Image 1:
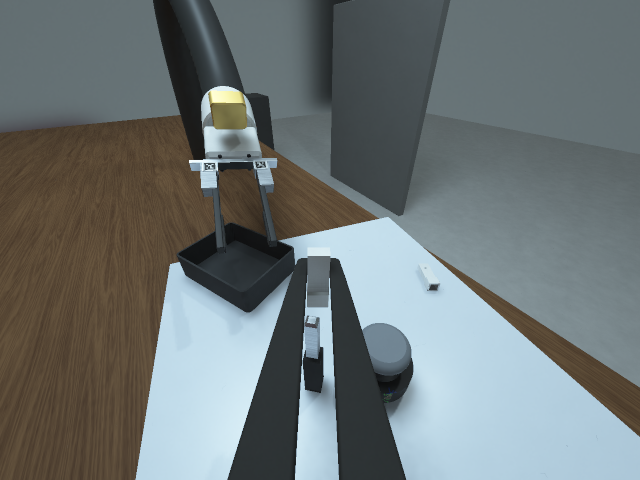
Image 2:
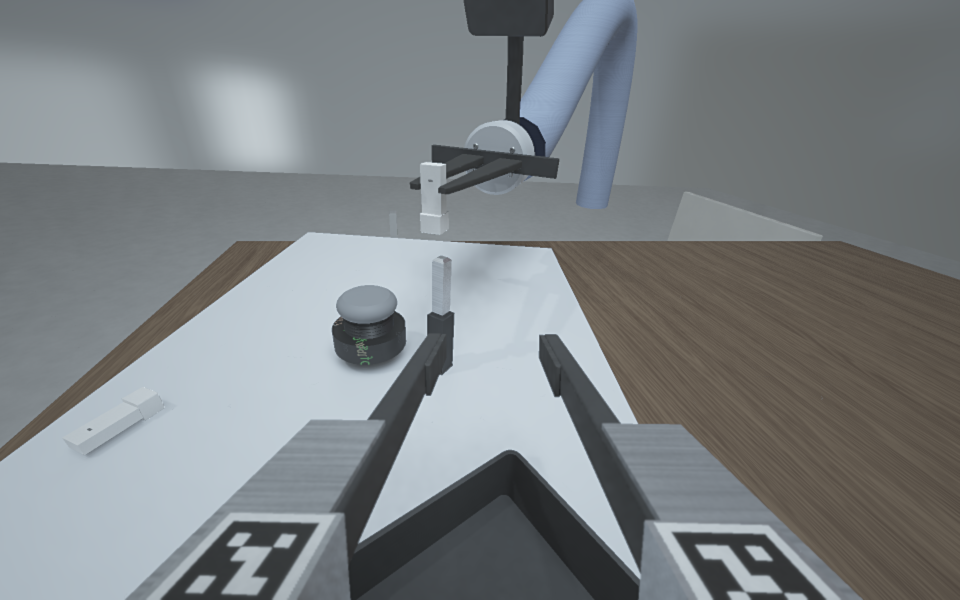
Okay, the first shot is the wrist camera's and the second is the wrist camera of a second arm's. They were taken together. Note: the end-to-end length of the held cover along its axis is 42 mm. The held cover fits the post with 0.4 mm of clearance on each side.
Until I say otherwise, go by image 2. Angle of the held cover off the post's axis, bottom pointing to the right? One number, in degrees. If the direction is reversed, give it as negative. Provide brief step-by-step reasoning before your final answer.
Bottom at [435, 230]
30 mm back along its center line: [433, 184]
If it were straight, that would be at [435, 184]
The difference has a component of 1.8 px to the left
At about 1.62 px/mm, that's 1.8 / 1.62 = 1.1 mm
Its upper end leans asin(1.1 / 30) = 2° that way, so its bottom points to the right
Final answer: 2

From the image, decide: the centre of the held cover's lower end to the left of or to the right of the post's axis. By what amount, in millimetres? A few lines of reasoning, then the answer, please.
Bottom at [435, 230], post at [442, 257]
Gap along the axis ≈ 19.3 mm
Pushed straight on, it lands at [434, 257]
Its miss has a component of 7.3 px to the left
Scale that way ≈ 1.45 px/mm
Offset = 7.3 / 1.45 = 5.0 mm
Final answer: Left, 5.0 mm

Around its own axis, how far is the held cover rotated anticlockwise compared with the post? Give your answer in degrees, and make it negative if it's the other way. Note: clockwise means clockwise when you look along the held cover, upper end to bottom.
12

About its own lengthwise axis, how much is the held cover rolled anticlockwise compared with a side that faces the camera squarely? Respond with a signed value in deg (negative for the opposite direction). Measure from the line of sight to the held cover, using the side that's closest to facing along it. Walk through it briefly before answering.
Across its bottom, its midline runs from [425, 229] to [444, 232]
Square to the camera, that would run from [424, 230] to [445, 230]
So it's rolled about 26° clockwise
Final answer: -26
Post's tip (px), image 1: [311, 320]
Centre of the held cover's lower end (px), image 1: [317, 299]
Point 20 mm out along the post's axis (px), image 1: [311, 301]
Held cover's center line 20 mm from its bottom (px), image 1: [318, 278]
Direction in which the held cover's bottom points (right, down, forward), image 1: [-0.02, 0.82, 0.57]
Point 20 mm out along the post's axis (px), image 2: [442, 229]
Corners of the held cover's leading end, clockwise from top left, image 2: [420, 232], [430, 225], [449, 228], [440, 235]
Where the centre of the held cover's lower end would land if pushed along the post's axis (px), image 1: [317, 317]
